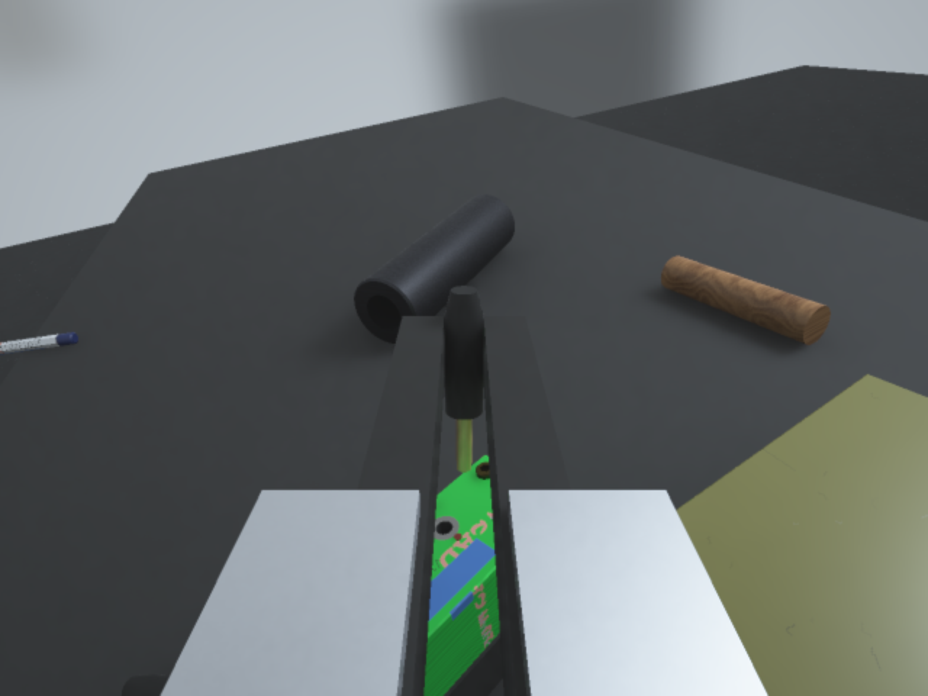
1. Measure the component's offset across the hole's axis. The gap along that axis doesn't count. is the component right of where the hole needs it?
yes
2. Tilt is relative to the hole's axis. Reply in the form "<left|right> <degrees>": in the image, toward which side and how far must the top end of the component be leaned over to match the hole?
left 10
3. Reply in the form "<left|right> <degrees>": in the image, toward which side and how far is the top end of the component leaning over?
right 10
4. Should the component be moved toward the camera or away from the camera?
toward the camera
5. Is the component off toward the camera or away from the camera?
away from the camera
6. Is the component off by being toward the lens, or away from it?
Away from the lens, 10.0 mm.
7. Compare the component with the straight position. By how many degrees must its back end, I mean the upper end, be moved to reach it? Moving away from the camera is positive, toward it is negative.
-6°
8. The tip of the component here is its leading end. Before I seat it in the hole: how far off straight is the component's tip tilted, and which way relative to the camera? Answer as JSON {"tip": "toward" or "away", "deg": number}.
{"tip": "toward", "deg": 6}
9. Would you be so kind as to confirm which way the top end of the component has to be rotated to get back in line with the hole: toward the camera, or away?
Toward
